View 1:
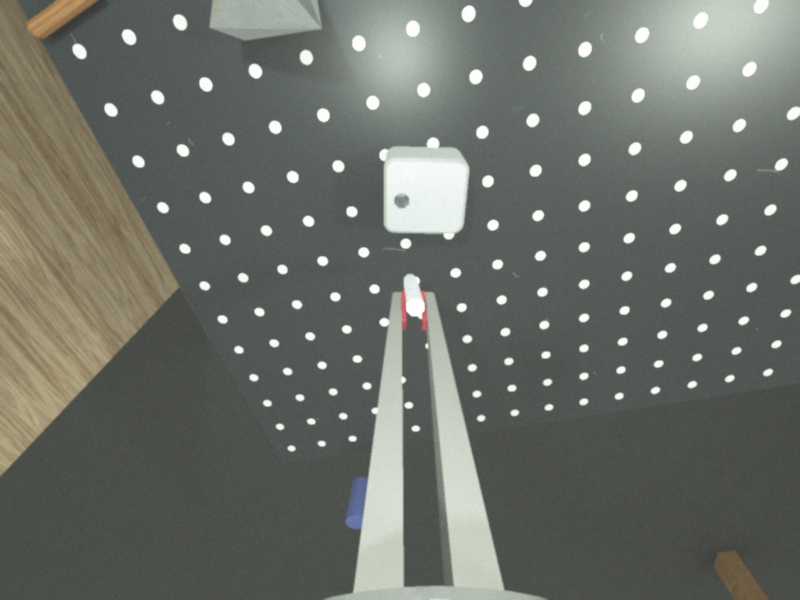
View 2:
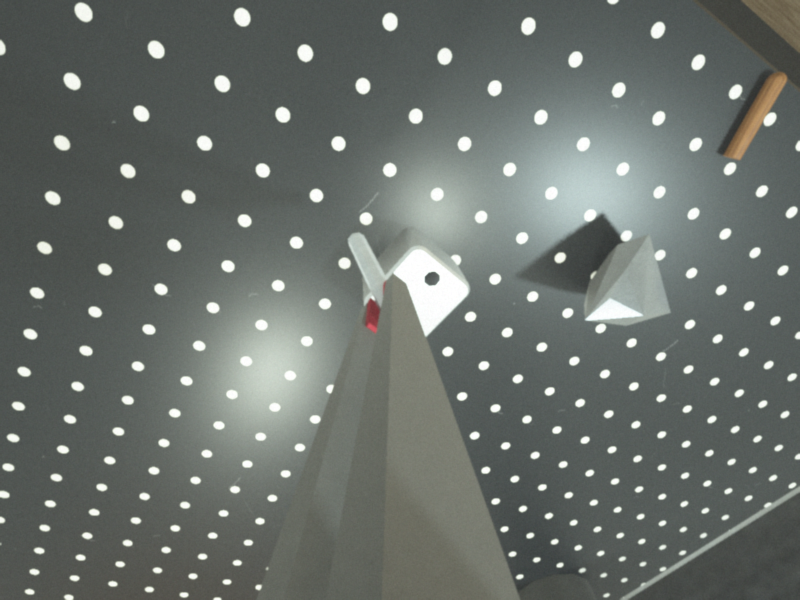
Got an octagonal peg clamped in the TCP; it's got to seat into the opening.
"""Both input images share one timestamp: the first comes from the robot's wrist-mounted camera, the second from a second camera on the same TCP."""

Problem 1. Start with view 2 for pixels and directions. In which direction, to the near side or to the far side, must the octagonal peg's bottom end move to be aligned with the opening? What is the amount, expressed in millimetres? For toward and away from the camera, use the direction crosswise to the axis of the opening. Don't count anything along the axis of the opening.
far side, 31.4 mm
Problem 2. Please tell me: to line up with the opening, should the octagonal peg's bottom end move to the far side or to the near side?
far side
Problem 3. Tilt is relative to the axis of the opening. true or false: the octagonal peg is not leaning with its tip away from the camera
true
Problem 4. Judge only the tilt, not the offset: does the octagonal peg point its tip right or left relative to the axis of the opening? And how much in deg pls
left, 10°
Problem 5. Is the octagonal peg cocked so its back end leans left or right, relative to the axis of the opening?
right
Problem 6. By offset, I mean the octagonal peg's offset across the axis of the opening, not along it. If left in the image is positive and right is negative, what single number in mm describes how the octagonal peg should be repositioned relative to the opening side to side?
-29.4 mm
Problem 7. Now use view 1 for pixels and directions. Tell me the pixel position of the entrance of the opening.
(401, 200)
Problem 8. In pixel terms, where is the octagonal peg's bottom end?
(410, 280)
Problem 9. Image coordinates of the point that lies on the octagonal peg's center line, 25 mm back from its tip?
(411, 289)
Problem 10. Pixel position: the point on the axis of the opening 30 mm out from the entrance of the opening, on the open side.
(402, 220)
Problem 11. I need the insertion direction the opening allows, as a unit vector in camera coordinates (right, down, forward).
[0.00, -0.51, 0.86]
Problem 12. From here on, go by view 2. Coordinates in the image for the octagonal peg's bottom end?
(356, 240)
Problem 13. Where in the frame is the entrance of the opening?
(432, 278)
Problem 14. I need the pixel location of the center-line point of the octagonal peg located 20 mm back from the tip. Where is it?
(368, 265)
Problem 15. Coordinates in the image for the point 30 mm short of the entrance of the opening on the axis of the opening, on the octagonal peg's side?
(444, 307)
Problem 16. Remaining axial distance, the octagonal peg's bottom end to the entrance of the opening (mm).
8.5 mm
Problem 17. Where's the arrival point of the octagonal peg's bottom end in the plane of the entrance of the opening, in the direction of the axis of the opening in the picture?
(356, 233)
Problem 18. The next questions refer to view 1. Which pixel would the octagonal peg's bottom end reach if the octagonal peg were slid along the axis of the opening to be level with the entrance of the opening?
(409, 273)
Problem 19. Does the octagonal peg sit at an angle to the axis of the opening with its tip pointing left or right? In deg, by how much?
left, 1°
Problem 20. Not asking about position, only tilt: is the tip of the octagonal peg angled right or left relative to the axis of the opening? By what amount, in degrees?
left, 1°
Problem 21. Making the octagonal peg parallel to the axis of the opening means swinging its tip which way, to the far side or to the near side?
near side
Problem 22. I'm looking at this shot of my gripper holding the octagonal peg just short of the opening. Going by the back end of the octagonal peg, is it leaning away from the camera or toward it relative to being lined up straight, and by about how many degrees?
Toward the camera, 18°
